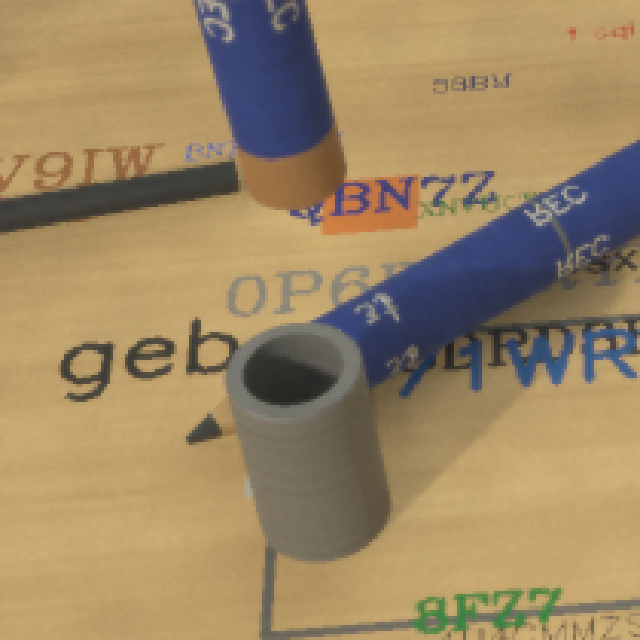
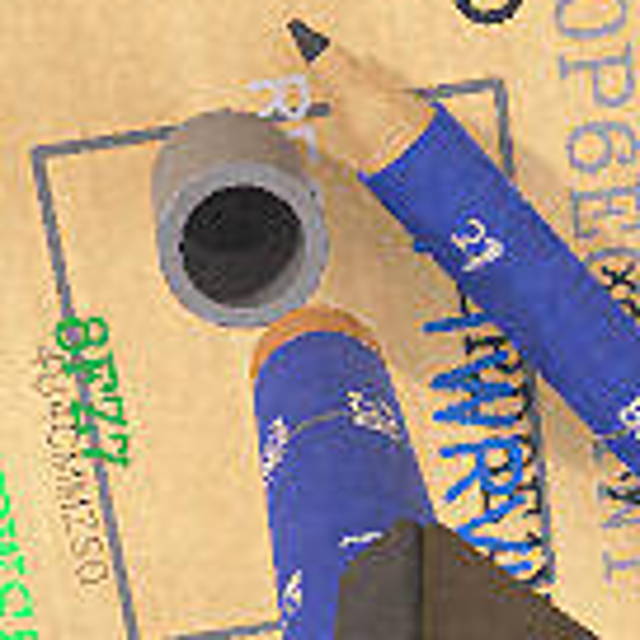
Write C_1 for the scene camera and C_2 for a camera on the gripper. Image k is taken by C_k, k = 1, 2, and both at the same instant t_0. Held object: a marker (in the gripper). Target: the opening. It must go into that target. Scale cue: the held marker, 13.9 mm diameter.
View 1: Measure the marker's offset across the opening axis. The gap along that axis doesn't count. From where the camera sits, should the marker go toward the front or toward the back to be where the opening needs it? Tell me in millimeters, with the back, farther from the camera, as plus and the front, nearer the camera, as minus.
-3.7 mm

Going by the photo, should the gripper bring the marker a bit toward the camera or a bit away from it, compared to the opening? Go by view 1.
A bit toward the camera, 3.7 mm.

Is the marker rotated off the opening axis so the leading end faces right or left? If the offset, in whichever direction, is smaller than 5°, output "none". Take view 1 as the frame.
none

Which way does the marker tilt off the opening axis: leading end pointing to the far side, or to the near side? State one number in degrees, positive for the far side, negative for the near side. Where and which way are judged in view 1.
1

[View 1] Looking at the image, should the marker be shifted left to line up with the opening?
Yes

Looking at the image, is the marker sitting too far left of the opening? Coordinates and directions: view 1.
No
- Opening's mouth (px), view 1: (293, 369)
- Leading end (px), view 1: (298, 180)
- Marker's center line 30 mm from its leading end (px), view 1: (253, 15)
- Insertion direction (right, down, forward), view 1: [0.03, 0.73, 0.69]
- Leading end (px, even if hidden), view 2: (316, 369)
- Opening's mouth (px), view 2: (243, 247)
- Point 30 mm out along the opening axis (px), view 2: (261, 320)
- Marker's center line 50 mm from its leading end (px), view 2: (354, 532)
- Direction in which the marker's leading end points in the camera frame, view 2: [-0.10, -0.40, 0.91]
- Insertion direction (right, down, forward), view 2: [-0.13, -0.43, 0.89]
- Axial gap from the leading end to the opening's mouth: 31.8 mm
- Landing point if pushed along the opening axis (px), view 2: (292, 287)
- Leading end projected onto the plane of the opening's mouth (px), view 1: (332, 341)
